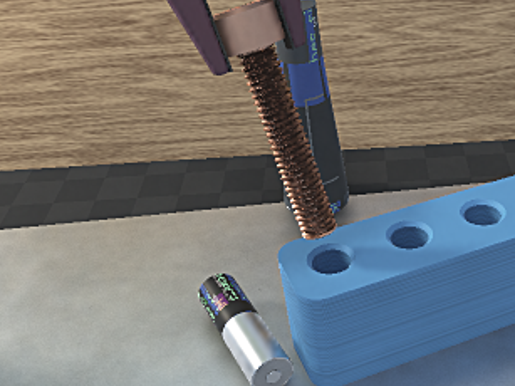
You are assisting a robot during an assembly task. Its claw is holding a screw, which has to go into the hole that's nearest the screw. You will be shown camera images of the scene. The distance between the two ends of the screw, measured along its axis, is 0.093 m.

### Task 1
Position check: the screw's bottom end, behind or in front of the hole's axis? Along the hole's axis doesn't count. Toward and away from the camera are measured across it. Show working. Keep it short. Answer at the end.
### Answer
Leading end at [320, 232], hole at [330, 258]
Gap along the axis ≈ 11.8 mm
Pushed straight in, it lands at [323, 253]
Its miss has a component of 5.5 px away from the viewer
Scale that way ≈ 1.41 px/mm
Offset = 5.5 / 1.41 = 3.9 mm
So: behind

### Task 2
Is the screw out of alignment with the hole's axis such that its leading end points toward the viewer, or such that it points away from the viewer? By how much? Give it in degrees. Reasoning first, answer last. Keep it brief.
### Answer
If it were straight, the screw would be seen about 54° from end-on
It's seen about 71° from end-on
Its upper end leans 71 - 54 = 17° away from the viewer, so its leading end points toward the viewer
So: 17 deg toward

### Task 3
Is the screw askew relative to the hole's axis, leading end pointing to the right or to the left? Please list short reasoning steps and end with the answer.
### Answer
Leading end at [320, 232]
50 mm back along its center line: [280, 119]
If it were straight, that would be at [307, 126]
The difference has a component of 27.1 px to the left
At about 2.57 px/mm, that's 27.1 / 2.57 = 10.5 mm
Its upper end leans asin(10.5 / 50) = 12° that way, so its leading end points to the right
So: right
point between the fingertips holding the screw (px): [260, 60]
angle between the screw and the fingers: 0 deg
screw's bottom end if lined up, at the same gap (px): [328, 236]
